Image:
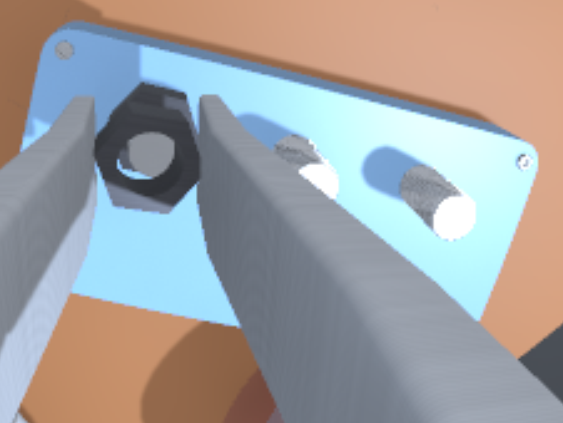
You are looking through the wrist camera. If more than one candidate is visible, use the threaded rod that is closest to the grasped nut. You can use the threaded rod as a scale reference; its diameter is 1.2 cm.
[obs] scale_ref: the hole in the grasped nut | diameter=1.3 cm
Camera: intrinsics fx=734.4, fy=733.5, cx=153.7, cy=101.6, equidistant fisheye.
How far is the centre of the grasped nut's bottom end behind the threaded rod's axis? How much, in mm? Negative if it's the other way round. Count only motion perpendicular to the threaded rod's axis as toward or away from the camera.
-2
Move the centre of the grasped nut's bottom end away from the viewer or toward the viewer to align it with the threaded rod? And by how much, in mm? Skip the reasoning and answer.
away, 2 mm
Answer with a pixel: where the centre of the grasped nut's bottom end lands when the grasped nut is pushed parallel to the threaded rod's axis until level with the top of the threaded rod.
(143, 144)
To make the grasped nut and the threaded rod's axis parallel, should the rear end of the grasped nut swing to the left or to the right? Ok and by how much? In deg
left, 7.8°
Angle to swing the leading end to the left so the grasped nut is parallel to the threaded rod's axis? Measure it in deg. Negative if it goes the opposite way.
-7.8
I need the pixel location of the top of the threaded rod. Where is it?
(155, 152)
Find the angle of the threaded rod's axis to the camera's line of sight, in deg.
16.2°
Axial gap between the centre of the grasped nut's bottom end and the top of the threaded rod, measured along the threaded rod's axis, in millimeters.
4 mm
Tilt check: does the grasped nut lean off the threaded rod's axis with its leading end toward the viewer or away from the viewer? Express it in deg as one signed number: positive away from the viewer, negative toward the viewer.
-0.8
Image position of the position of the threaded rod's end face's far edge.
(155, 178)
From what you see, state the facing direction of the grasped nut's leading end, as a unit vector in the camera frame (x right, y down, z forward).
[-0.15, -0.22, 0.96]
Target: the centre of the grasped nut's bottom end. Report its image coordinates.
(143, 149)
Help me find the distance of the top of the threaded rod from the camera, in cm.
15.6 cm
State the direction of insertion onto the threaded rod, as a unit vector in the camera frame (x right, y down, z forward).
[-0.01, -0.21, 0.98]
